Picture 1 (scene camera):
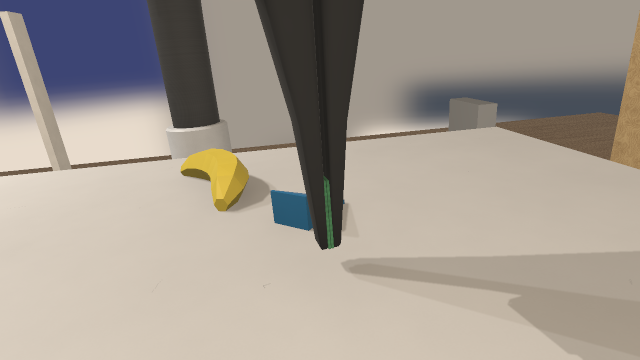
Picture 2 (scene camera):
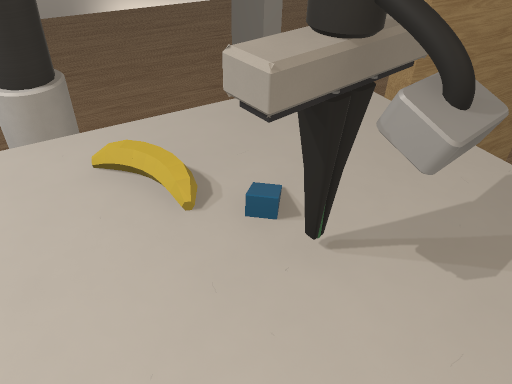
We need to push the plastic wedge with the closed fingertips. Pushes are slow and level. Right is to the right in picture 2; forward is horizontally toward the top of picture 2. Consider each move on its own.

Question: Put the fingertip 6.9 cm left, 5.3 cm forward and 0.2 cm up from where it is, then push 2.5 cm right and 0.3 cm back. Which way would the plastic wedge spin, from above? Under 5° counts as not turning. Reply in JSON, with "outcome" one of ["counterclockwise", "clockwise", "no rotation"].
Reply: {"outcome": "no rotation"}

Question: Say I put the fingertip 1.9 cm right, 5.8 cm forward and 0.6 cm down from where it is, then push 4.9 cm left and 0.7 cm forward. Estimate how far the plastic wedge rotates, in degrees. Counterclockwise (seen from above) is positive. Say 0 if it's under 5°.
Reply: 26

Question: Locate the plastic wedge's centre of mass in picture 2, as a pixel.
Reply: (263, 198)
